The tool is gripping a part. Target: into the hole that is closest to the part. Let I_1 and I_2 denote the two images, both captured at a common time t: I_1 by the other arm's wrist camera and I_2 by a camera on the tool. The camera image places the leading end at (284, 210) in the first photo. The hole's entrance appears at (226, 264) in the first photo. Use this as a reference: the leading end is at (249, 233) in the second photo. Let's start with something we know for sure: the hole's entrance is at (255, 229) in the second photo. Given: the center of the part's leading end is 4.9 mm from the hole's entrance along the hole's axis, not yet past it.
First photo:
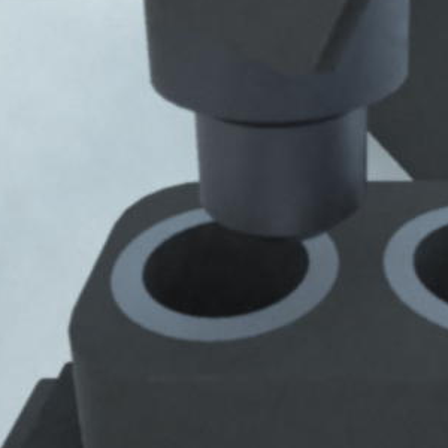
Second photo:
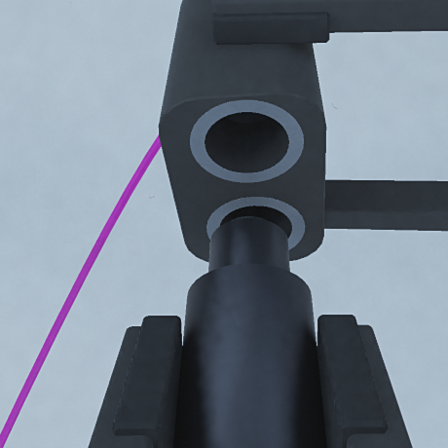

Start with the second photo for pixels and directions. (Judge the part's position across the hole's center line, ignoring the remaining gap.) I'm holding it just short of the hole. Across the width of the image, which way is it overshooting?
To the left.
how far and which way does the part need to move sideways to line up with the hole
1.3 mm right
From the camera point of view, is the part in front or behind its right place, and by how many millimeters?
In front, 5.2 mm
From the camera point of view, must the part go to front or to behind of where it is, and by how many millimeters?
To behind, 5.2 mm
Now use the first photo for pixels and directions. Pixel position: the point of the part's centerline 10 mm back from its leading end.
(281, 109)
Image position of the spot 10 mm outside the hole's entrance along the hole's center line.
(221, 166)
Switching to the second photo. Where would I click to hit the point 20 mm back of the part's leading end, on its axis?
(249, 333)
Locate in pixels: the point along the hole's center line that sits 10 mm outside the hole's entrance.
(256, 271)
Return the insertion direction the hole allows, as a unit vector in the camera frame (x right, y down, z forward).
[-0.01, -0.63, 0.77]
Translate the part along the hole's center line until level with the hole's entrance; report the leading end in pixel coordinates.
(249, 212)
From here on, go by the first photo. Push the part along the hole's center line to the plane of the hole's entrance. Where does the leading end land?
(286, 257)
